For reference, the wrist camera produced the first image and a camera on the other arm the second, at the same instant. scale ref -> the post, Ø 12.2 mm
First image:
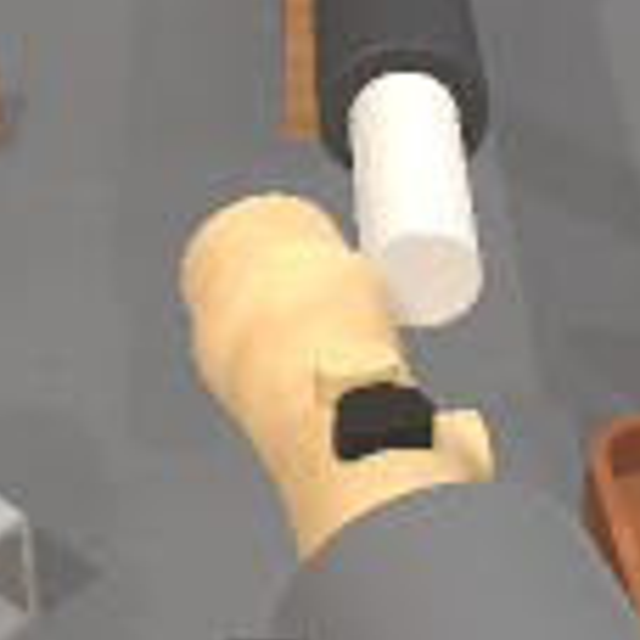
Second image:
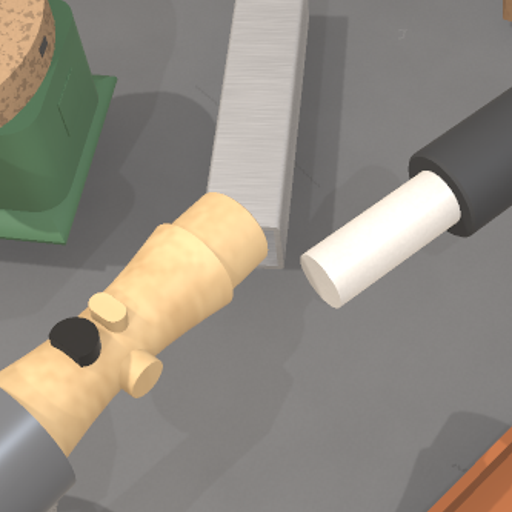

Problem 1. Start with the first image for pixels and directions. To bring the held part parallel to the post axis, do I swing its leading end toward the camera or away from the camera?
toward
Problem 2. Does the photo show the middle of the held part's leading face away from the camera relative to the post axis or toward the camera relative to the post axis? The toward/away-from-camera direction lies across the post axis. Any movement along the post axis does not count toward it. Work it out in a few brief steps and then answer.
The first image: leading end at (262, 268), post at (421, 280)
The second image: leading end at (234, 226), post at (320, 281)
Let g be the gap along the axis, d the offset away from the first image's camera, and s the offset to the right in the first image
s ≈ -15.6 mm
In the first image it looks -2.8 mm out along the axis: 0.61 g + 0.79 d + 0.05 s = -2.8
In the second image it looks 7.1 mm out along the axis: 0.95 g + 0.26 d - 0.15 s = 7.1
Solving: g = 7.2 mm, d = -8.1 mm
=> toward
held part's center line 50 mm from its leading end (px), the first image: (419, 586)
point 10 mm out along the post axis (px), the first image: (428, 342)
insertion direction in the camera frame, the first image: [0.00, -0.55, 0.84]
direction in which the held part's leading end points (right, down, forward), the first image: [-0.24, -0.43, 0.87]
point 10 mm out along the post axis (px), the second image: (278, 311)
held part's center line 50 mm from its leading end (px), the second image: (36, 410)
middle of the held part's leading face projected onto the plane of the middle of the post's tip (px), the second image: (265, 206)
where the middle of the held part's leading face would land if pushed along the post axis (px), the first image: (262, 225)
